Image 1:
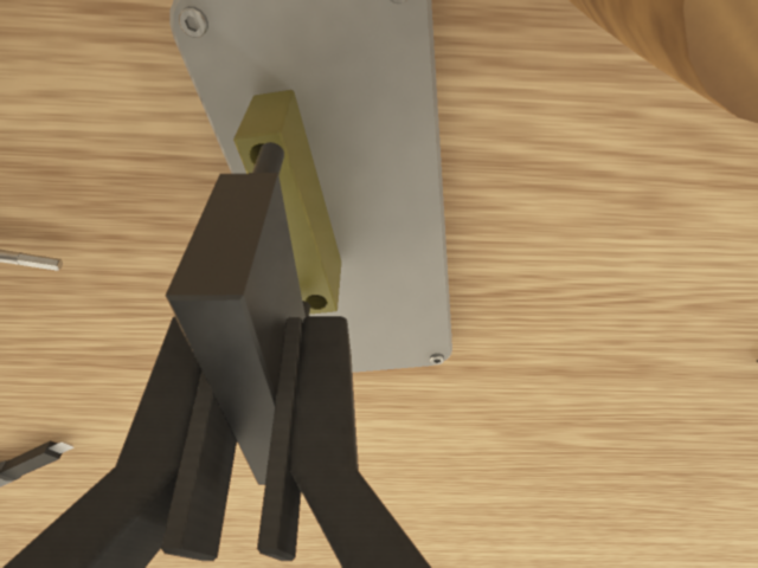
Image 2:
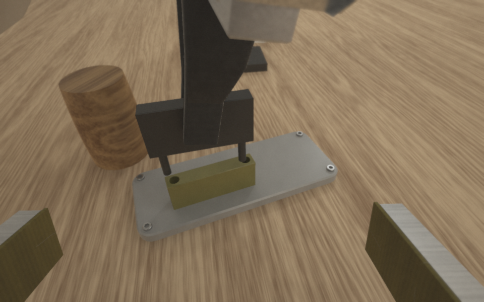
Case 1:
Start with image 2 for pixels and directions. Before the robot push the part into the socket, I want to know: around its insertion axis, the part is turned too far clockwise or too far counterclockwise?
Too far clockwise

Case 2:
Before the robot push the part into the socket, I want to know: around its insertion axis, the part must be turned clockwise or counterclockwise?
Counterclockwise

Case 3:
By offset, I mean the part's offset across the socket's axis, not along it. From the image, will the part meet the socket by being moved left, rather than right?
No

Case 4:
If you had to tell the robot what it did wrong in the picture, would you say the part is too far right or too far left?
I'd say it's too far left.
